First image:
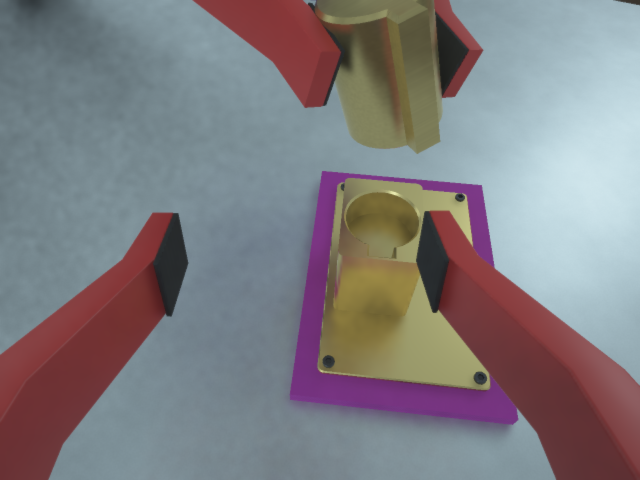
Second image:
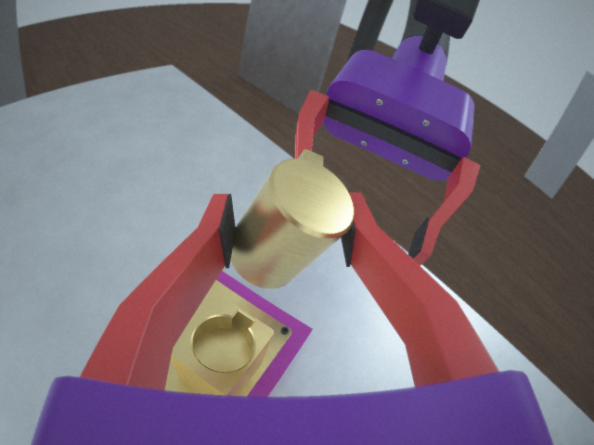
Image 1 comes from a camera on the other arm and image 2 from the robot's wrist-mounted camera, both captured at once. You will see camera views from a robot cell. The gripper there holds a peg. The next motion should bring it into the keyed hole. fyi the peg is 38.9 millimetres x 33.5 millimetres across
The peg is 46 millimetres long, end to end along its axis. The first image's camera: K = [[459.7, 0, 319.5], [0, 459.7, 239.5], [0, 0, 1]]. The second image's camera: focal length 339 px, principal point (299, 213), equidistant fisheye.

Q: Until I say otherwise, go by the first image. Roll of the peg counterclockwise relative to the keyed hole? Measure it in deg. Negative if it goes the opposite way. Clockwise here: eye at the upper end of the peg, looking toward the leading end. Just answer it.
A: 31
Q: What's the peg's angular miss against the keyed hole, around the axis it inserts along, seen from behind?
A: 31 degrees counterclockwise
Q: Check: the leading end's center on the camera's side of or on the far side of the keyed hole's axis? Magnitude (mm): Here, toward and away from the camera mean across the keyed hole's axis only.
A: Camera's side, 16.9 mm
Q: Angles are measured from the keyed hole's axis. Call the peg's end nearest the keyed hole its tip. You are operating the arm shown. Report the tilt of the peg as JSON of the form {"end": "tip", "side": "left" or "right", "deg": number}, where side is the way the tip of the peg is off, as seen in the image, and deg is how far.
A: {"end": "tip", "side": "right", "deg": 17}
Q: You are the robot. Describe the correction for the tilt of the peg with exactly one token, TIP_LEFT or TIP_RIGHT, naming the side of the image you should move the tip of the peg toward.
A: TIP_LEFT
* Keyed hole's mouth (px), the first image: (382, 217)
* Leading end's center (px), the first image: (394, 119)
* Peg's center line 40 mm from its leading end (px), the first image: (374, 7)
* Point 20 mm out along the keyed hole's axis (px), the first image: (388, 189)
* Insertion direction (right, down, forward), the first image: [-0.02, 0.61, 0.79]
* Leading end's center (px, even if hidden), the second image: (263, 254)
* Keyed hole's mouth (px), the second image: (223, 342)
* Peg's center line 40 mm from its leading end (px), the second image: (307, 203)
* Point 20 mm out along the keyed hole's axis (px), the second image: (225, 327)
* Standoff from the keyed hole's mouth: 72.2 mm
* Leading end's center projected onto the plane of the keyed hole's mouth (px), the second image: (246, 328)
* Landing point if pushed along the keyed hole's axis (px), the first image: (371, 242)
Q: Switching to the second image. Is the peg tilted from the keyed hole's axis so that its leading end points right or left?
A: Left
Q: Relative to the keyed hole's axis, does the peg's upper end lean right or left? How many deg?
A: Right, 15°
